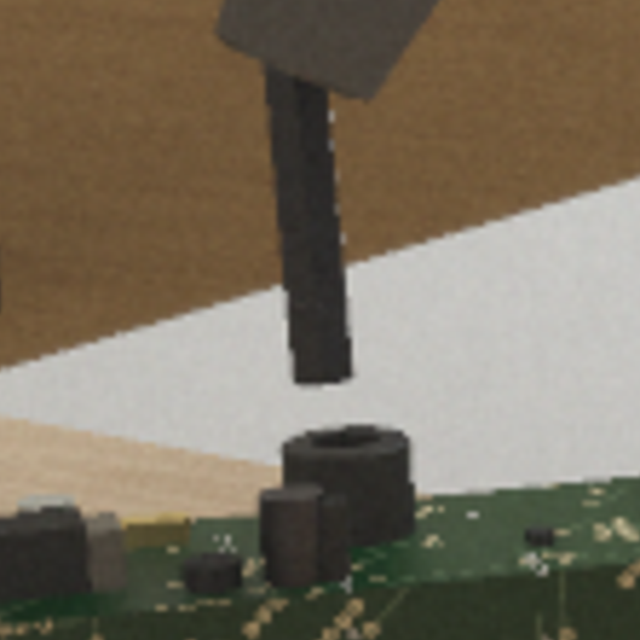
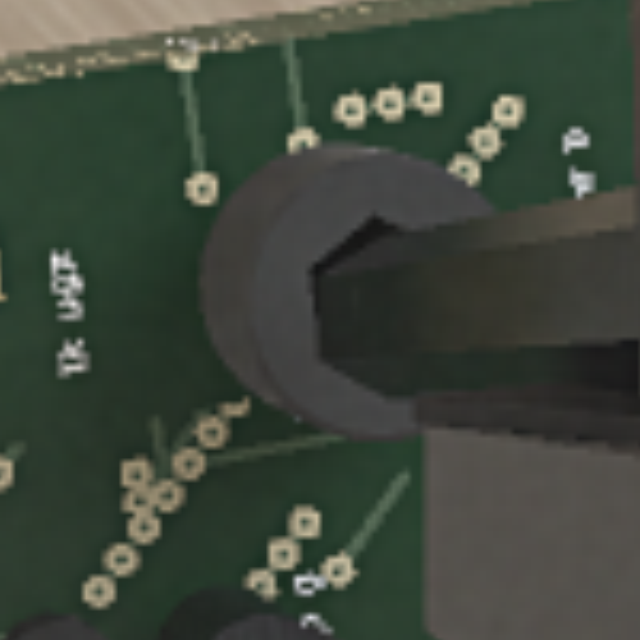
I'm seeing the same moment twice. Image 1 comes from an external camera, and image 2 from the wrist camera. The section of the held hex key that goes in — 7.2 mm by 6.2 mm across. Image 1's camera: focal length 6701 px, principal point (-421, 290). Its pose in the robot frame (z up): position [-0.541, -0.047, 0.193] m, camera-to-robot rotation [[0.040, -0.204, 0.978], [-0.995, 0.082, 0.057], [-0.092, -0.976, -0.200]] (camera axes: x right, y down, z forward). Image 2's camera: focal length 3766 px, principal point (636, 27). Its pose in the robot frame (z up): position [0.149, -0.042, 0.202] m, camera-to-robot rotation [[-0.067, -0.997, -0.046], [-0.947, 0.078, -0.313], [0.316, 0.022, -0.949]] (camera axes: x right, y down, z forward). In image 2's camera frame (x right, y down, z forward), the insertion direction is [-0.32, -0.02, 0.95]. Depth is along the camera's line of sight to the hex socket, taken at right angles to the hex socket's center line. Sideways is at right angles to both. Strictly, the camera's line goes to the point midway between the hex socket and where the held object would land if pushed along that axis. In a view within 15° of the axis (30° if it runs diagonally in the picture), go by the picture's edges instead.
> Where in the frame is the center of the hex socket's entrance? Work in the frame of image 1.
(345, 440)

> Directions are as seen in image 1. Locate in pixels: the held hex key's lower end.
(324, 382)

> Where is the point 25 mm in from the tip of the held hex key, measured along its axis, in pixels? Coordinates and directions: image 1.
(301, 136)

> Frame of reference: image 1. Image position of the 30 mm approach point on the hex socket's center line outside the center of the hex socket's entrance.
(324, 150)

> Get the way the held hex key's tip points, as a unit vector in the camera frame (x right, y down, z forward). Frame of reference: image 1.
[0.10, 0.99, 0.08]

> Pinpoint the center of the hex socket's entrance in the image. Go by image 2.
(385, 298)

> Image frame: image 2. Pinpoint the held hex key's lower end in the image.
(383, 317)

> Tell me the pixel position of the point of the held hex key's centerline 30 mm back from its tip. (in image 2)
(568, 298)

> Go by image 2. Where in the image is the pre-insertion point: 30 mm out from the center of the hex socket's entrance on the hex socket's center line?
(583, 369)

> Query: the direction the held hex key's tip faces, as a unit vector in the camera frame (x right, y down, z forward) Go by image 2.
[-0.29, 0.10, 0.95]

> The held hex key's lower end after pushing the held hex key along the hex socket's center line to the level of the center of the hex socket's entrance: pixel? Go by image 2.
(349, 304)

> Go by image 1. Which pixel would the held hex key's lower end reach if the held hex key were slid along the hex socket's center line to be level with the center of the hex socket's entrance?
(328, 441)

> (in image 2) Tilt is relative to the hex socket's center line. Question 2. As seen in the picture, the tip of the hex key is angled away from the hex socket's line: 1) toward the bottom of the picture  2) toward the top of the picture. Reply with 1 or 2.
1

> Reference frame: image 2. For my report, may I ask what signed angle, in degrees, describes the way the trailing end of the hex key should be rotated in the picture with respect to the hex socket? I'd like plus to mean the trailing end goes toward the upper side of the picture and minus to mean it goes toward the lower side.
-6°

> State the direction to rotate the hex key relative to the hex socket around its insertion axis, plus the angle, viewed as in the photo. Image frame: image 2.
counterclockwise, 9°

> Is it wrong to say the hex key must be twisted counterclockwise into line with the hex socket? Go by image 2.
No

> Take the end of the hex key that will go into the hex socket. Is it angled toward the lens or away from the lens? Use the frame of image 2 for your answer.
Away from the lens

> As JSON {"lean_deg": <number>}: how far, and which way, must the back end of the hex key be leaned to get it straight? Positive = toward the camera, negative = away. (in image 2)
{"lean_deg": -4}

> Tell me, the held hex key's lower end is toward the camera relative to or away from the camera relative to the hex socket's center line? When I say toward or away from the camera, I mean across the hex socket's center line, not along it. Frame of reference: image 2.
toward

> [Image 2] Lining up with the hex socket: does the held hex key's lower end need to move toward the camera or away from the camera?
away
